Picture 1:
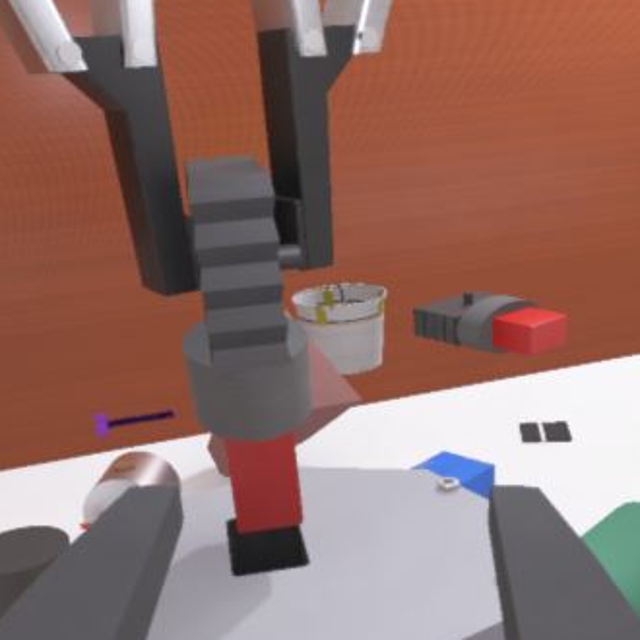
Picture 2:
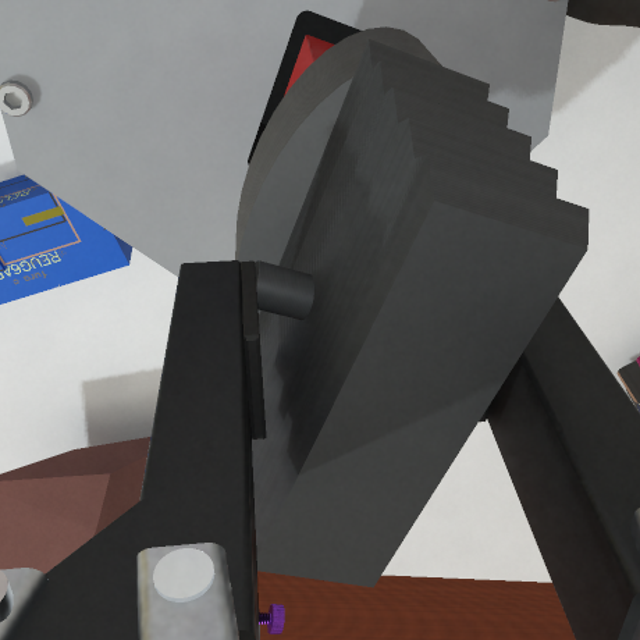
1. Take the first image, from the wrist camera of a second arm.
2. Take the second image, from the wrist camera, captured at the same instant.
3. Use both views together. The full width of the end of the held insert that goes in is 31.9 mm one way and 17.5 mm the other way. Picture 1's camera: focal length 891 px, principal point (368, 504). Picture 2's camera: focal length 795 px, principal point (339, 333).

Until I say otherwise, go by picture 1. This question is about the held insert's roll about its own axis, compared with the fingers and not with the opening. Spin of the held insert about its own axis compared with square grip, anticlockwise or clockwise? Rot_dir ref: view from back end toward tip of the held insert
Clockwise
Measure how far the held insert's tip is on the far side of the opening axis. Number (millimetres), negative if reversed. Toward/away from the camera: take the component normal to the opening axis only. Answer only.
0
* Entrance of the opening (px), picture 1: (265, 541)
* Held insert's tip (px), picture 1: (266, 504)
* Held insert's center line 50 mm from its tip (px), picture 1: (243, 328)
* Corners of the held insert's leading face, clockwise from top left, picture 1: (233, 486), (289, 479), (302, 524), (239, 533)
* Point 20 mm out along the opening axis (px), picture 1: (257, 477)
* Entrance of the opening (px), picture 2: (318, 108)
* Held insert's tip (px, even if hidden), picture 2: (318, 124)
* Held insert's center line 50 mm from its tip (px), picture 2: (351, 251)
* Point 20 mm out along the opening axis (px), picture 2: (328, 145)
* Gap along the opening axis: 12 mm
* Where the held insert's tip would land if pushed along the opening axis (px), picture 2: (313, 103)
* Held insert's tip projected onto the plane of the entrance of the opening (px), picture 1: (270, 541)
